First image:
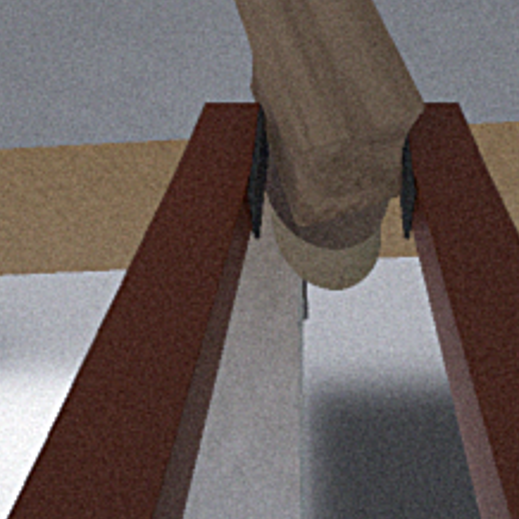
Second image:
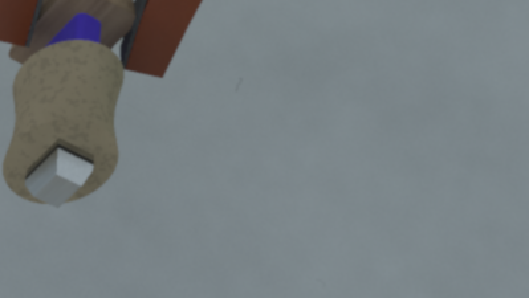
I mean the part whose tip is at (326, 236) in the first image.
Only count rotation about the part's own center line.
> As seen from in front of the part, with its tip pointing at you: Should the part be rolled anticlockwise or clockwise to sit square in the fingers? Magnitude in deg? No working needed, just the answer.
Anticlockwise, 19°
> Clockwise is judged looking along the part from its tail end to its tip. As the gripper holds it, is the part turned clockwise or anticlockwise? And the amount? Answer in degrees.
Anticlockwise, 19°
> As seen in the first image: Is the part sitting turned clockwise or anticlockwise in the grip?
Anticlockwise
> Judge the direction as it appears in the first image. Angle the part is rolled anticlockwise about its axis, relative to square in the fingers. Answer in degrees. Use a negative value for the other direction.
19
